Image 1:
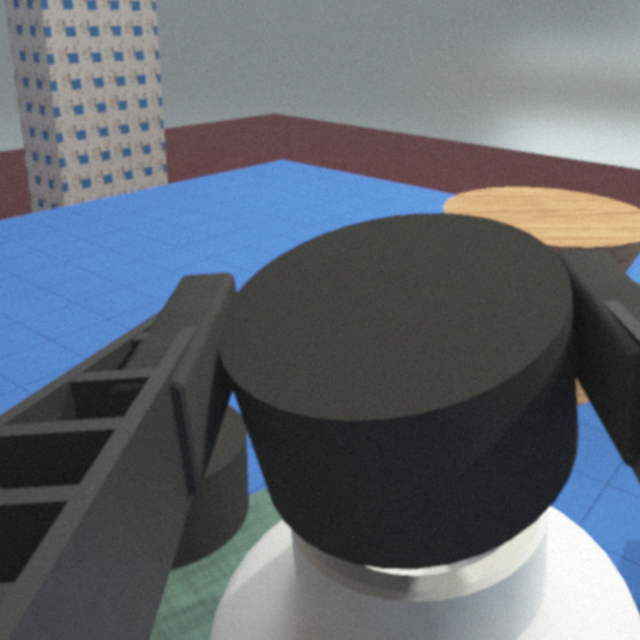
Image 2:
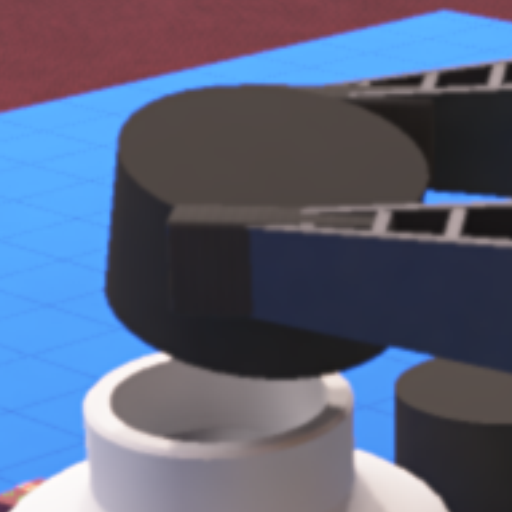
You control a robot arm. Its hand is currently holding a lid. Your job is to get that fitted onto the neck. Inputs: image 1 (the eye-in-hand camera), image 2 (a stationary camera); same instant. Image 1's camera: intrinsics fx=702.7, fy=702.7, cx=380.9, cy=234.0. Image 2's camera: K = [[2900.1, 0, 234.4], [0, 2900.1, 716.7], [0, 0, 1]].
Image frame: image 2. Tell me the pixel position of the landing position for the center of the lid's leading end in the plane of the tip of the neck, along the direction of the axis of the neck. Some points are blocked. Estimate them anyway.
(258, 397)
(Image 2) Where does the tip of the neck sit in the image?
(218, 396)
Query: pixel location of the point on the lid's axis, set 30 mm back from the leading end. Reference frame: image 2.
(272, 157)
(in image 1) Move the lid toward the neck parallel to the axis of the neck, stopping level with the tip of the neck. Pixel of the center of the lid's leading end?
(421, 519)
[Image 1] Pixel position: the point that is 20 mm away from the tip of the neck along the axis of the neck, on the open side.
(412, 408)
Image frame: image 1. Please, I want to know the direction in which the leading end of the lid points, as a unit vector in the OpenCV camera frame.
[0.17, 0.87, 0.47]
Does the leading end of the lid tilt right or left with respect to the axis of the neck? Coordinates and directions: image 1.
right
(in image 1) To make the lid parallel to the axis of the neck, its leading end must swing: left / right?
left
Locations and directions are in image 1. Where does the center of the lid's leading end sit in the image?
(417, 430)
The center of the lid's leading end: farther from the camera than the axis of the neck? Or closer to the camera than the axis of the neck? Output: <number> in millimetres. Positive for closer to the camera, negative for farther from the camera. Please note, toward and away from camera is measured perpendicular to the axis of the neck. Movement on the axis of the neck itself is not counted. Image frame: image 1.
+8
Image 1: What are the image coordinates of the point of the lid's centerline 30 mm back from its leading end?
(390, 295)
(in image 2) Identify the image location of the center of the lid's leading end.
(254, 299)
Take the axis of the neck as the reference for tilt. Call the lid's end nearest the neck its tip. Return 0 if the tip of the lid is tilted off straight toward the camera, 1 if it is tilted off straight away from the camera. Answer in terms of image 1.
1
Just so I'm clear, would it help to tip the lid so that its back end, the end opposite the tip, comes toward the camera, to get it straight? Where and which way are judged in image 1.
No
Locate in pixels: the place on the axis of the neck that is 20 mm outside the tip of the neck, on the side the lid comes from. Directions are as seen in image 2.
(214, 299)
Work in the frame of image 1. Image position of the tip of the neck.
(416, 493)
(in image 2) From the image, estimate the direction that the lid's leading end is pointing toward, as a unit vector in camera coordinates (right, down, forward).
[-0.11, 0.78, 0.62]
